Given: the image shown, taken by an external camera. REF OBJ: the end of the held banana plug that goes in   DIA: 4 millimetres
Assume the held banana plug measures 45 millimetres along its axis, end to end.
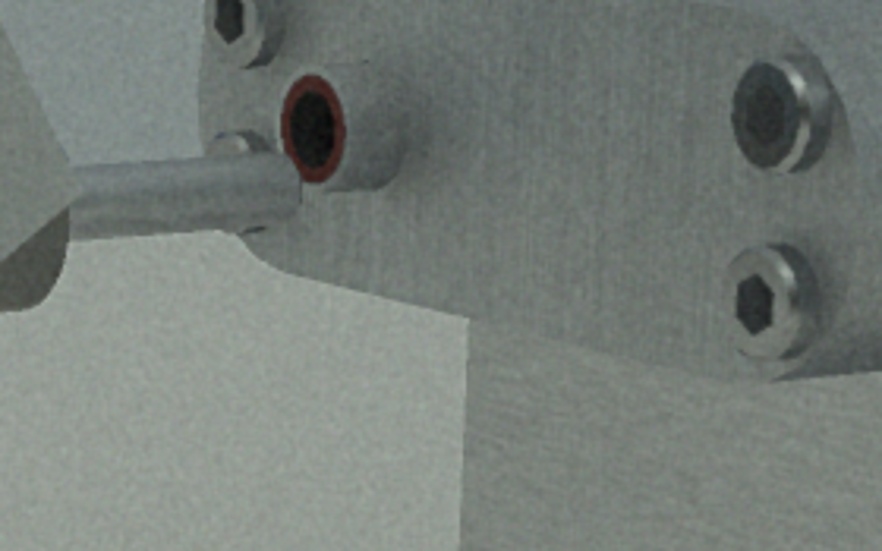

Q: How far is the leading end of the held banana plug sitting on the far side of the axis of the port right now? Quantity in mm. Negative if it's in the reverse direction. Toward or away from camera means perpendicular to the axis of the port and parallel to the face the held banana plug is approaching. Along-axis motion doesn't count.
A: 0.4
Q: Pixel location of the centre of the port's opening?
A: [313, 129]
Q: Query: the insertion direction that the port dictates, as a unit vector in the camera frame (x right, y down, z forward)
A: [0.83, -0.12, 0.54]
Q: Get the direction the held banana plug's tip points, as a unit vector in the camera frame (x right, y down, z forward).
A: [0.83, -0.12, 0.54]
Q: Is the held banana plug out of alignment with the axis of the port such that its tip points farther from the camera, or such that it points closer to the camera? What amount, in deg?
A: 0°
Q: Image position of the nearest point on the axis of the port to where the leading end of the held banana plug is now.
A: [288, 130]
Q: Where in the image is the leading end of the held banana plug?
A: [288, 188]
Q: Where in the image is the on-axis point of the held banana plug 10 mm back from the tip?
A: [137, 199]
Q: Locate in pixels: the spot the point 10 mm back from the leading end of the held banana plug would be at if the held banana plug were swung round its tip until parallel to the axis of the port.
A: [137, 199]
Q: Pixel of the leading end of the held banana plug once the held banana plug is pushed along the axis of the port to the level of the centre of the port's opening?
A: [312, 186]
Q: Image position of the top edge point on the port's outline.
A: [310, 89]
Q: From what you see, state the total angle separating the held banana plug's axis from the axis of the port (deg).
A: 0°
